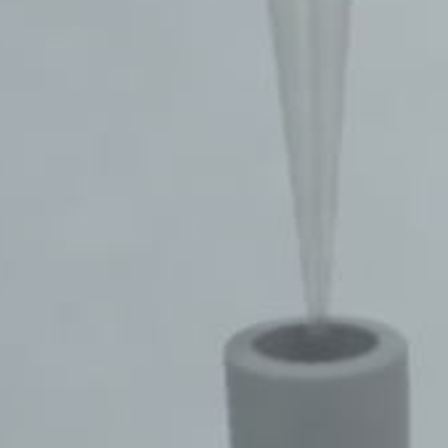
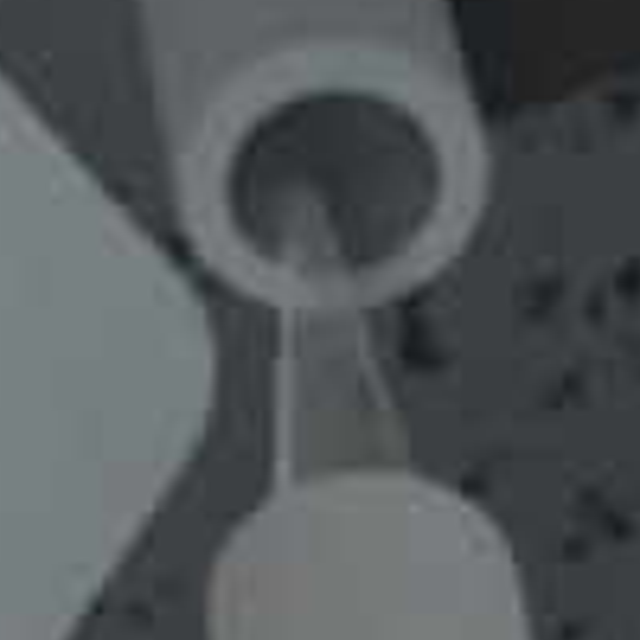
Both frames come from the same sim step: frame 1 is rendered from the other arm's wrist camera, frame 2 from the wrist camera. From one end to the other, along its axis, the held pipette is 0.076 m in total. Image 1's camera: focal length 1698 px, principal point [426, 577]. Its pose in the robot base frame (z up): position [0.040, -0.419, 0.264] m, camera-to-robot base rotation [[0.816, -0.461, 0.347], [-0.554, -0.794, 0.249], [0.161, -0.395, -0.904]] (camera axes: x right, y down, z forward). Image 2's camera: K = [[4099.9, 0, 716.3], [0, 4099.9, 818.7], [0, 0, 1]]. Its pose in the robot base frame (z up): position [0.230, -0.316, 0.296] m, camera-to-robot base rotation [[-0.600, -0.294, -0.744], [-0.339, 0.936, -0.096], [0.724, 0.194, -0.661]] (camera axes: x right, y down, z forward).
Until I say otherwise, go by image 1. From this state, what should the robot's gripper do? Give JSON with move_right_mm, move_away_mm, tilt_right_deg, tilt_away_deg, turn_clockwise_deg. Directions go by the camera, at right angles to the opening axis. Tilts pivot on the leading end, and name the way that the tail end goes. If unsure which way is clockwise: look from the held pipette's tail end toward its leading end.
{"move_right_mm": -0.3, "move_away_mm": -1.8, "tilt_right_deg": -1, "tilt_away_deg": -2, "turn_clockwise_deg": 0}
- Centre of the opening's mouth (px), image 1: [315, 342]
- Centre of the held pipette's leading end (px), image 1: [318, 333]
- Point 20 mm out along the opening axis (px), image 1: [306, 112]
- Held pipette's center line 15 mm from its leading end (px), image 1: [313, 163]
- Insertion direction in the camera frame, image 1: [0.01, 0.89, 0.45]
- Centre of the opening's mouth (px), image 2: [334, 184]
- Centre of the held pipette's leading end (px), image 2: [300, 193]
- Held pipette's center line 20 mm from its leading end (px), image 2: [334, 413]
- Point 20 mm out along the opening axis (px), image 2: [387, 402]
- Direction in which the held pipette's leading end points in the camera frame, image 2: [-0.16, -0.64, 0.75]
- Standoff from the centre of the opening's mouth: 0.2 mm
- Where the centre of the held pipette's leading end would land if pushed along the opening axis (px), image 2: [300, 191]
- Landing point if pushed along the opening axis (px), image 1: [318, 335]
